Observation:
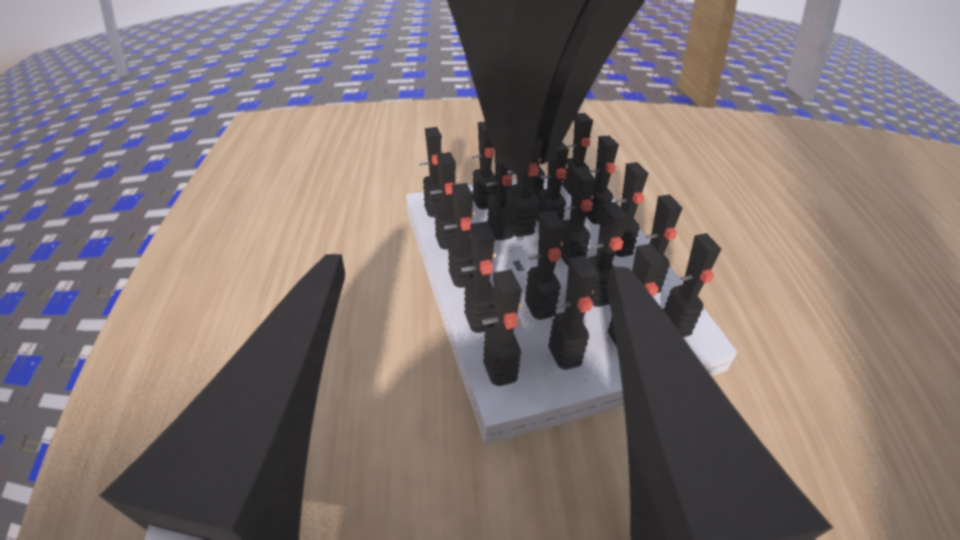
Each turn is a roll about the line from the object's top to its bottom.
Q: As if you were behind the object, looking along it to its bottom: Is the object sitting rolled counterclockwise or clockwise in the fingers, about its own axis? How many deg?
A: clockwise, 25°
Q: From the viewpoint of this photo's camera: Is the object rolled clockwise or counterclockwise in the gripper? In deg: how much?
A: clockwise, 25°
